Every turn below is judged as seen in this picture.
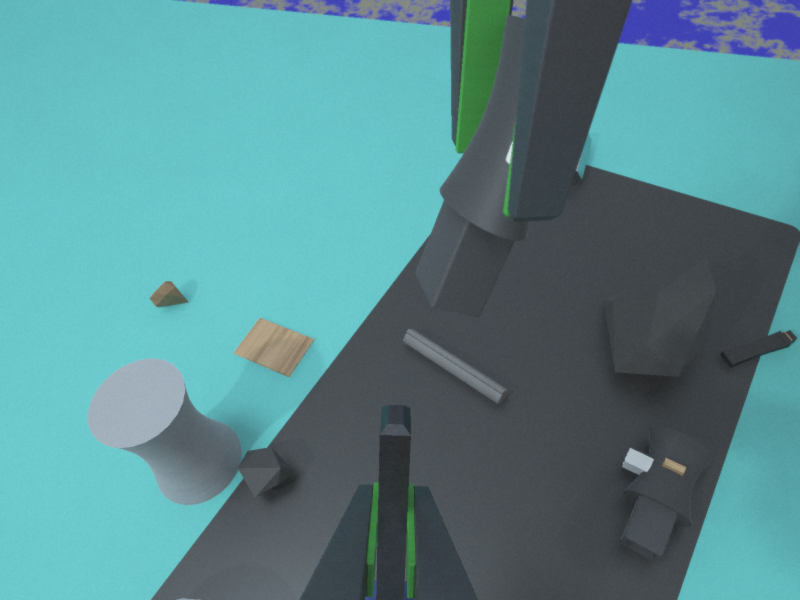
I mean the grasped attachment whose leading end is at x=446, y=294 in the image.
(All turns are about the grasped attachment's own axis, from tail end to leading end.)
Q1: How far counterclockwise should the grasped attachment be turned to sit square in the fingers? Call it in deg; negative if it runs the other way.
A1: 1
